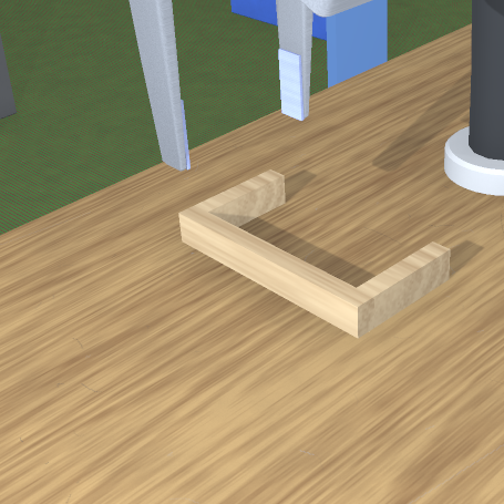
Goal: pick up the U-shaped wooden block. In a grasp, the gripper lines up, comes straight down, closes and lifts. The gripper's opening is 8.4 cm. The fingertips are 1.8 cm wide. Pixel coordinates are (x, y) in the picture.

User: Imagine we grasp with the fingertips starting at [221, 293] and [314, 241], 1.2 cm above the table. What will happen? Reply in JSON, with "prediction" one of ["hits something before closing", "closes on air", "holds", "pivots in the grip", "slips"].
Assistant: {"prediction": "holds"}
